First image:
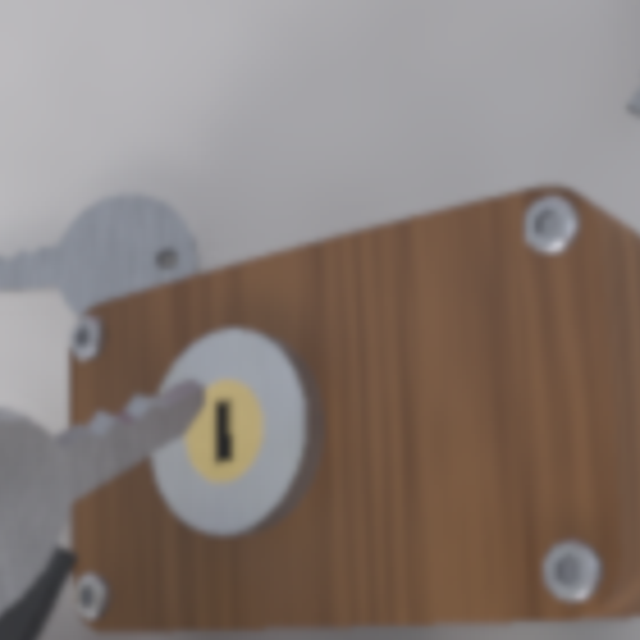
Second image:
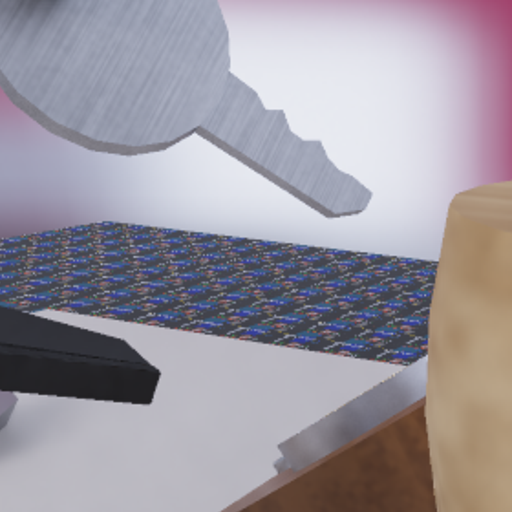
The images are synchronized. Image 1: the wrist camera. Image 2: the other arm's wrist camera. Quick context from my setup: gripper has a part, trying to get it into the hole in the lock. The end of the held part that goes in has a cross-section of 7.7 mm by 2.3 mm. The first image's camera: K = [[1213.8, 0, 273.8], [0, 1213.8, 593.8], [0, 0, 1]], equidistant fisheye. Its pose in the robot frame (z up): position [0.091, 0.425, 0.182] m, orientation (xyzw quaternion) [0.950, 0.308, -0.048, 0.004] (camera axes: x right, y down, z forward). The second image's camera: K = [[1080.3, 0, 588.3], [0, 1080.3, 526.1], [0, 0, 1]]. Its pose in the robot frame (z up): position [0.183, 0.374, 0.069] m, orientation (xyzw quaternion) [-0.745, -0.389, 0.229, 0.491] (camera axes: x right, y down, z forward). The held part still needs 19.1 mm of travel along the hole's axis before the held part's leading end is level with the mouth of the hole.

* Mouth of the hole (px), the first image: (223, 431)
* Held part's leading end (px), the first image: (198, 390)
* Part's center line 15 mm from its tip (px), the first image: (95, 449)
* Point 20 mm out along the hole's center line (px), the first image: (111, 414)
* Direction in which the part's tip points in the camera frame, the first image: [0.70, -0.50, 0.51]
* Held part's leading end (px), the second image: (365, 203)
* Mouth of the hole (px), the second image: (367, 390)
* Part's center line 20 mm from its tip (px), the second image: (212, 101)
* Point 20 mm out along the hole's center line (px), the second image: (280, 253)
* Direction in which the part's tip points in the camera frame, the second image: [0.75, 0.42, 0.51]
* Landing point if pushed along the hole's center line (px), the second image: (449, 341)
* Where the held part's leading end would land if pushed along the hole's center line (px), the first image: (303, 410)
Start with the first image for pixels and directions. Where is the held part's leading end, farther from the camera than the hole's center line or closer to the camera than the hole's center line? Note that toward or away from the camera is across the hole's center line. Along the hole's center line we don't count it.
Closer
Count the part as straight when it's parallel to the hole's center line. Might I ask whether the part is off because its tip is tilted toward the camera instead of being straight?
Yes
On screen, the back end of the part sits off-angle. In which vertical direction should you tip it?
Up
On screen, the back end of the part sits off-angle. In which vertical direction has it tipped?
Down
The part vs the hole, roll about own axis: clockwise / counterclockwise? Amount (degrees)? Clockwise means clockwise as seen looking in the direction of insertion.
35° clockwise
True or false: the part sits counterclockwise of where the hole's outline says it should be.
False.
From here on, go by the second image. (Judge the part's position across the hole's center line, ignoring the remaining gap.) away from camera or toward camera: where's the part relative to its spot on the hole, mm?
toward camera, 5.8 mm
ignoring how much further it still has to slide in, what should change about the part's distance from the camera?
make it farther
